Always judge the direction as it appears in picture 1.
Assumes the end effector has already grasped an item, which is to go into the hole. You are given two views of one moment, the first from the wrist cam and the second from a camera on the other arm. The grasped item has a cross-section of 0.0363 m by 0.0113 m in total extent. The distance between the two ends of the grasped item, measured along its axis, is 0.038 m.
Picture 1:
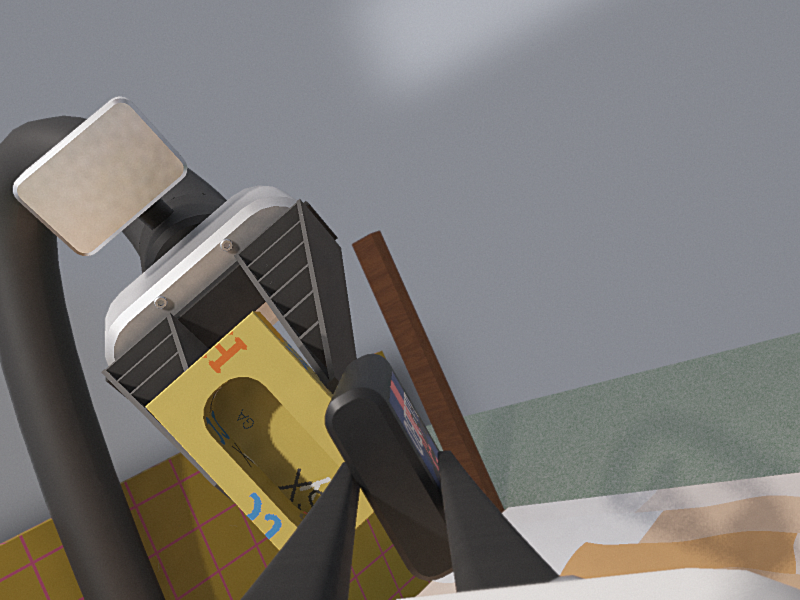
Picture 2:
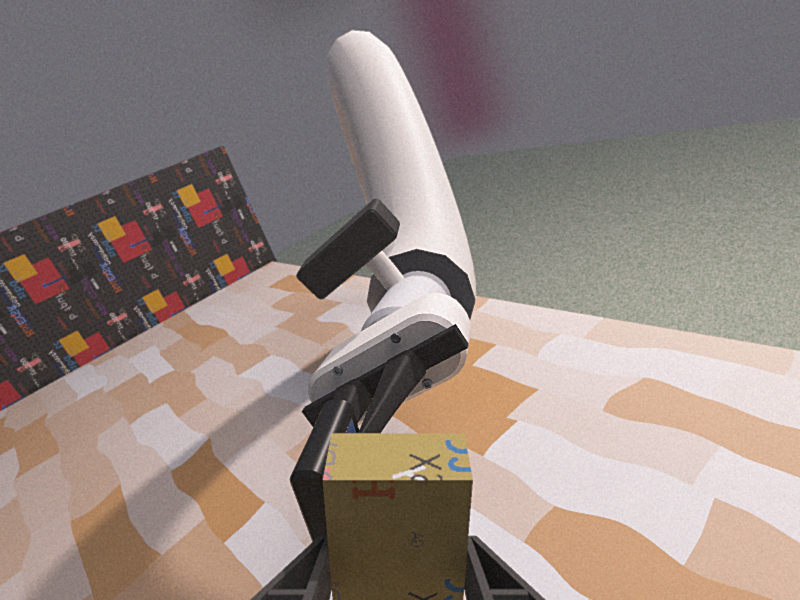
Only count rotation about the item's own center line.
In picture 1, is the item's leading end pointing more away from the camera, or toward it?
away
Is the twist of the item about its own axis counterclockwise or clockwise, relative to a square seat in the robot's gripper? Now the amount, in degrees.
counterclockwise, 23 deg
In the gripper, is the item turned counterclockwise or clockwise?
counterclockwise
